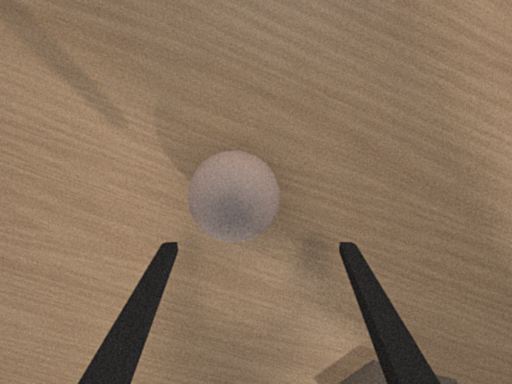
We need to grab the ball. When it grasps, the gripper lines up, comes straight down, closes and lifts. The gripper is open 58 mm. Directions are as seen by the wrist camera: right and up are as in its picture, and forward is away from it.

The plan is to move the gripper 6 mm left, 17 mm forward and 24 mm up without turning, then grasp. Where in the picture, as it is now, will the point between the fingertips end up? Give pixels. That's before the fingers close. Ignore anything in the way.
[242, 182]

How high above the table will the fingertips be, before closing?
14 mm

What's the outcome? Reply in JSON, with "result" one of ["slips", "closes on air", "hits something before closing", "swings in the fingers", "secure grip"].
{"result": "secure grip"}
